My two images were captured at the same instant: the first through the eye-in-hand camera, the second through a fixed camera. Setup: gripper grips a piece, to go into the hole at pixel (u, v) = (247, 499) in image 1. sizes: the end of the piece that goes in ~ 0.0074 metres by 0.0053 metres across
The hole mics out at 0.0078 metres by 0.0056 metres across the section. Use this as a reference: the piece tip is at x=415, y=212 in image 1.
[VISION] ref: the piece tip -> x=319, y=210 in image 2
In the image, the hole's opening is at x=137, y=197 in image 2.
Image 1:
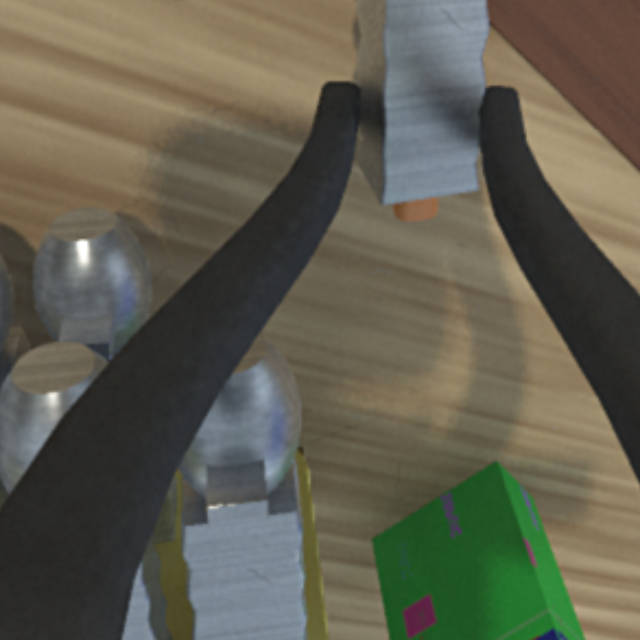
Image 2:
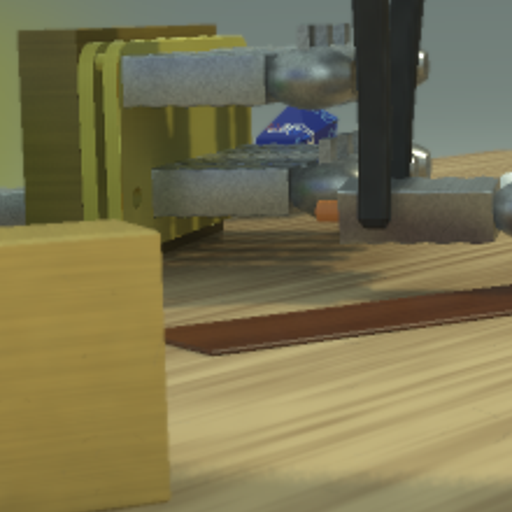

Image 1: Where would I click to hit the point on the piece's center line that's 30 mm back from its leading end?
x=420, y=41
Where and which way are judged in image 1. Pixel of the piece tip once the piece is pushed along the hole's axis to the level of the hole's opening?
x=407, y=475
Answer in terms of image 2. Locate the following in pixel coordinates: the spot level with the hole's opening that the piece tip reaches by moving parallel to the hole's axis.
x=98, y=212
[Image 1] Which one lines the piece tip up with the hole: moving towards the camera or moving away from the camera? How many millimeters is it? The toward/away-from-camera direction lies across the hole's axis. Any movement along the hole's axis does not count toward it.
towards, 3.6 mm
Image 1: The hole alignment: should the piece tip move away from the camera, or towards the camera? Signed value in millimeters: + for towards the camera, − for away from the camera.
3.6
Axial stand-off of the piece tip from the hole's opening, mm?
60.1 mm
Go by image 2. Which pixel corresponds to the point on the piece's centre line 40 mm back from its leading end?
x=469, y=210
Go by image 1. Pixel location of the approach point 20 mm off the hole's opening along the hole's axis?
x=241, y=419
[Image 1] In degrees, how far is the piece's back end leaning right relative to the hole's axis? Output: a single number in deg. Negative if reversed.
0
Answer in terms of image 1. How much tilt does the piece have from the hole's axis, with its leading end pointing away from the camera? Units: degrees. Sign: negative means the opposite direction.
0
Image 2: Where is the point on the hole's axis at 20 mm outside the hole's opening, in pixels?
x=205, y=197
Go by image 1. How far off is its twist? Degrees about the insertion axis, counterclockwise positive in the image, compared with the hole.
+8
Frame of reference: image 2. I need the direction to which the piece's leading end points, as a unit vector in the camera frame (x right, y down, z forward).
[-0.99, 0.01, 0.15]
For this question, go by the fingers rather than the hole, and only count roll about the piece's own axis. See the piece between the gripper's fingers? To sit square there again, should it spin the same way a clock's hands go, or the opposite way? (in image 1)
It should spin the same way as a clock's hands, by 20°.
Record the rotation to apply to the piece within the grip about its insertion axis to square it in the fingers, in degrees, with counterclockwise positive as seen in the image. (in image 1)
-20°
